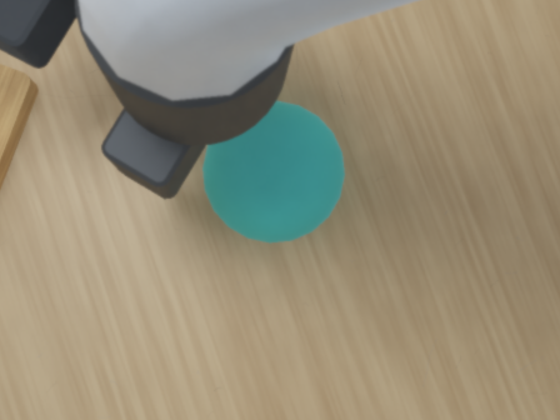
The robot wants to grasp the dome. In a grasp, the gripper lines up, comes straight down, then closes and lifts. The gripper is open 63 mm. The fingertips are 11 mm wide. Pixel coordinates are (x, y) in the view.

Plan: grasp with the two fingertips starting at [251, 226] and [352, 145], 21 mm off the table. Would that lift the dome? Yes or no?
No
